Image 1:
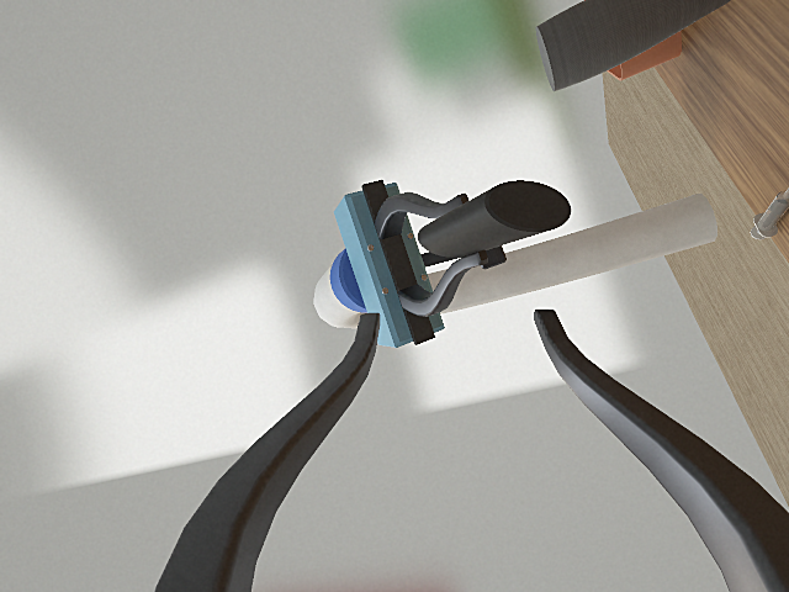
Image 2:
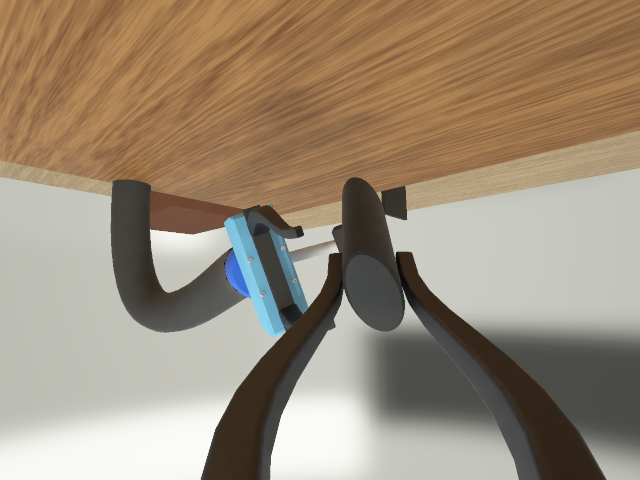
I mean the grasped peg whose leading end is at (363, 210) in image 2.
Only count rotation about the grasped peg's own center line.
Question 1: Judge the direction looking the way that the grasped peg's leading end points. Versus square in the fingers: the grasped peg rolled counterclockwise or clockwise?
Counterclockwise

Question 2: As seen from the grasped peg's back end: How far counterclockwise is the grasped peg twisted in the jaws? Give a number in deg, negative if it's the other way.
18.3

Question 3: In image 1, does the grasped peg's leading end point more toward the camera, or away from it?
Toward

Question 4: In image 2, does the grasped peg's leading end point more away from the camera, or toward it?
Away
